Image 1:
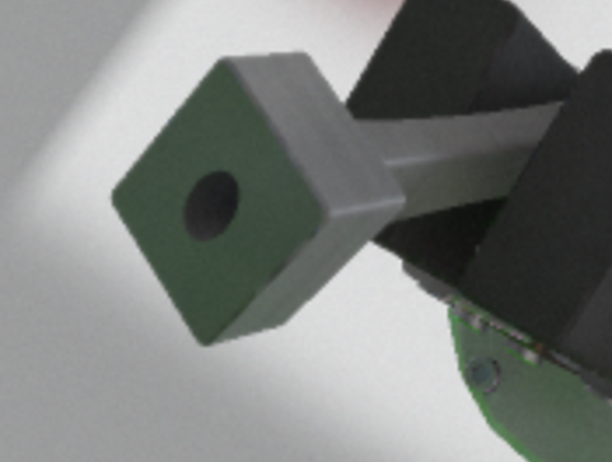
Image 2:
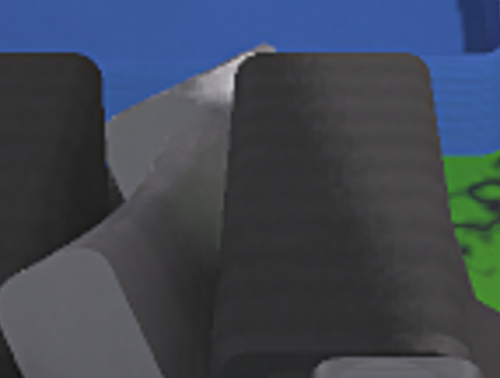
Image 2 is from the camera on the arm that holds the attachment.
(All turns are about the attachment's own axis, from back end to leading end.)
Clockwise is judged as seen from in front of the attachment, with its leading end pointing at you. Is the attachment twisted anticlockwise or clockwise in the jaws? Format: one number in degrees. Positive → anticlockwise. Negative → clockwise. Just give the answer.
-26
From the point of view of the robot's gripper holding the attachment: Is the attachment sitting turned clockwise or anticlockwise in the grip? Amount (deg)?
Anticlockwise, 26°
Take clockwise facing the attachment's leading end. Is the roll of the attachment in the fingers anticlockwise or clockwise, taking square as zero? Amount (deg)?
Clockwise, 26°
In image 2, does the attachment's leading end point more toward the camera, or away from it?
Away
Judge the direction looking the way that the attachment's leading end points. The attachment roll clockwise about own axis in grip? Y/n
No
